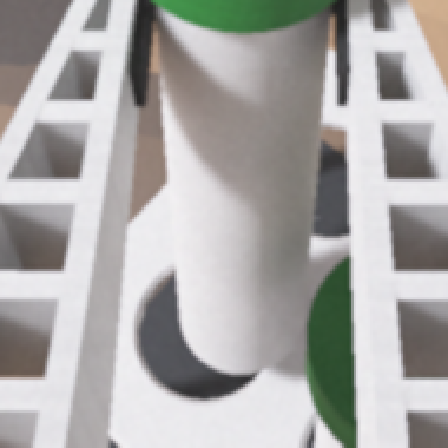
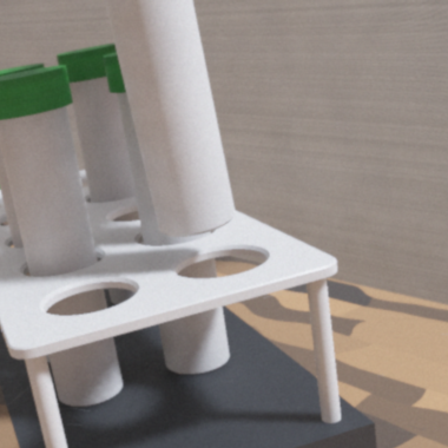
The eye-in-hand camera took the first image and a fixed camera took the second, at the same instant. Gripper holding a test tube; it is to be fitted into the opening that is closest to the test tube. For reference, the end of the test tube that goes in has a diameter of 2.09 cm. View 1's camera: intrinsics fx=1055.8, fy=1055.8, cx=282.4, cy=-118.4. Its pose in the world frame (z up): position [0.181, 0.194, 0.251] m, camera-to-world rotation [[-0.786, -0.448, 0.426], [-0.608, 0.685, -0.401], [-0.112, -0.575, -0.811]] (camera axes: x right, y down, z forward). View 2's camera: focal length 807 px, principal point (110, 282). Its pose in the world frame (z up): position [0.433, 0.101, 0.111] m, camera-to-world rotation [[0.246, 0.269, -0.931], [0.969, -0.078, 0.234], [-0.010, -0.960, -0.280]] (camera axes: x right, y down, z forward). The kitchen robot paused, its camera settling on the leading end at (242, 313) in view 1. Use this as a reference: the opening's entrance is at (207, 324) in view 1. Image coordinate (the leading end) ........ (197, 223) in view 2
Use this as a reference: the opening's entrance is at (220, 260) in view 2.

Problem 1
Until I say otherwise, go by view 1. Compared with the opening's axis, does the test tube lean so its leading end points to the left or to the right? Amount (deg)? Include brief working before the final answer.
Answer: Leading end at (242, 313)
50 mm back along its center line: (243, 148)
If it were straight, that would be at (232, 168)
The difference has a component of 13.5 px to the right
At about 7.35 px/mm, that's 13.5 / 7.35 = 1.8 mm
Its rear end leans asin(1.8 / 50) = 2° that way, so its leading end points to the left
=> left, 2°

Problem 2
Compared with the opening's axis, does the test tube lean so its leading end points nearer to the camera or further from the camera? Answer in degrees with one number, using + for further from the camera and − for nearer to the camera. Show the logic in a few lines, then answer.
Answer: If it were straight, the test tube would be seen about 21° from end-on
It's seen about 25° from end-on
Its rear end leans 25 - 21 = 4° further from the camera, so its leading end points nearer to the camera
=> -4

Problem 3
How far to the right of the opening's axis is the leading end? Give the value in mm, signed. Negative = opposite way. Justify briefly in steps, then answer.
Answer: Leading end at (242, 313), opening at (207, 324)
Gap along the axis ≈ 9.8 mm
Pushed straight in, it lands at (244, 335)
Its miss has a component of 35.3 px to the right
Scale that way ≈ 5.68 px/mm
Offset = 35.3 / 5.68 = 6.2 mm
=> +6.2

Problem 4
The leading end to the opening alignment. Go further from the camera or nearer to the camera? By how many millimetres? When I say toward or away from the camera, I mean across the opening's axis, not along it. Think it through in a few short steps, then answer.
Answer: View 1: leading end at (242, 313), opening at (207, 324)
View 2: leading end at (197, 223), opening at (220, 260)
Let g be the gap along the axis, d the offset away from view 1's camera, and s the offset to the right in view 1
s ≈ 6.2 mm
In view 1 it looks 0.7 mm out along the axis: 0.36 g + 0.93 d - 0.04 s = 0.7
In view 2 it looks 10.9 mm out along the axis: 0.95 g - 0.29 d + 0.13 s = 10.9
Solving: g = 9.8 mm, d = -2.8 mm
=> further, 2.8 mm
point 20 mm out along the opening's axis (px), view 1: (201, 277)
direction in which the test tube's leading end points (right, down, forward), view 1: [-0.03, 0.73, 0.68]
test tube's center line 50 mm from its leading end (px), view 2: (156, 37)
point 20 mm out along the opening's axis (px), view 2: (209, 188)
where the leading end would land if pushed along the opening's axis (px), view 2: (202, 257)

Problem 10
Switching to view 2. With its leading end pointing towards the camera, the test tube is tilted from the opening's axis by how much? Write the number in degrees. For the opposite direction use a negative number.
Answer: -2

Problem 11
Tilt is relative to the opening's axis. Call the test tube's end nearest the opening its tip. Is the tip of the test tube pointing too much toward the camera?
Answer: No
